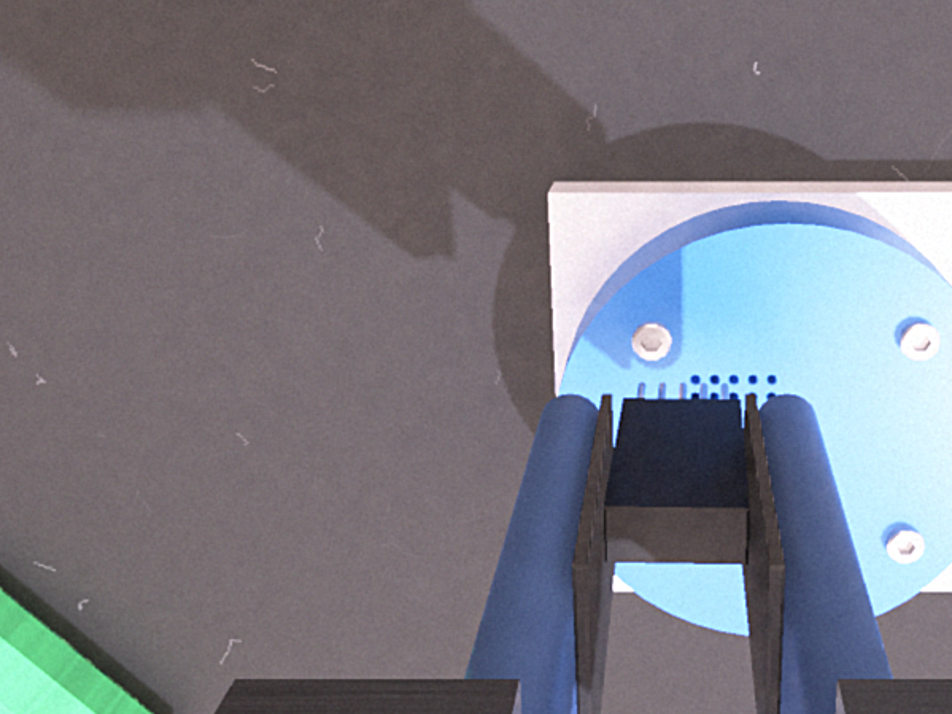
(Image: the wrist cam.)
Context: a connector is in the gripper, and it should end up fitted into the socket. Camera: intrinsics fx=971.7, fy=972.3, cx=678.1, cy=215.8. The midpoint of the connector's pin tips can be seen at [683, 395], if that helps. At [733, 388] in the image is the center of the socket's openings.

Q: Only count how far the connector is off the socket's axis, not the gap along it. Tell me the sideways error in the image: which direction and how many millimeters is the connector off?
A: Left, 6.5 mm

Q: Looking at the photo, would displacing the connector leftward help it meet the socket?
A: No

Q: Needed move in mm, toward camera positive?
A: -3.9 mm

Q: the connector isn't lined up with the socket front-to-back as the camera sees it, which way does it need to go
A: back, away from the camera

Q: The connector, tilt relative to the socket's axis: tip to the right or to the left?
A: Right

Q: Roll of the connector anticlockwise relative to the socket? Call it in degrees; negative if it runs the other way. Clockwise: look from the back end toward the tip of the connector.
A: 0.0

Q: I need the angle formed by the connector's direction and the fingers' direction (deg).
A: 1.5

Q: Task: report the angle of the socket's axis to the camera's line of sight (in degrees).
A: 25.9

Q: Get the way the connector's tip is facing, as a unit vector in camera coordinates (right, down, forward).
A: [0.03, -0.27, 0.96]

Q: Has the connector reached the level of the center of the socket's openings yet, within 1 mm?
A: No

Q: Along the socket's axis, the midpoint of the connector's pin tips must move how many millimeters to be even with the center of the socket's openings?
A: 9.1 mm

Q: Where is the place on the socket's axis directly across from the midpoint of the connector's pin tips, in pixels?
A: [737, 420]

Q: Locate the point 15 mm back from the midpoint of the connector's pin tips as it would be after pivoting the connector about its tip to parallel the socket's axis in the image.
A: [683, 457]

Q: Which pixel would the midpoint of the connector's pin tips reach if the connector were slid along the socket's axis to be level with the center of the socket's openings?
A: [682, 364]

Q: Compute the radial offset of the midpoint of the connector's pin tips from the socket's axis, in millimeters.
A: 7.6
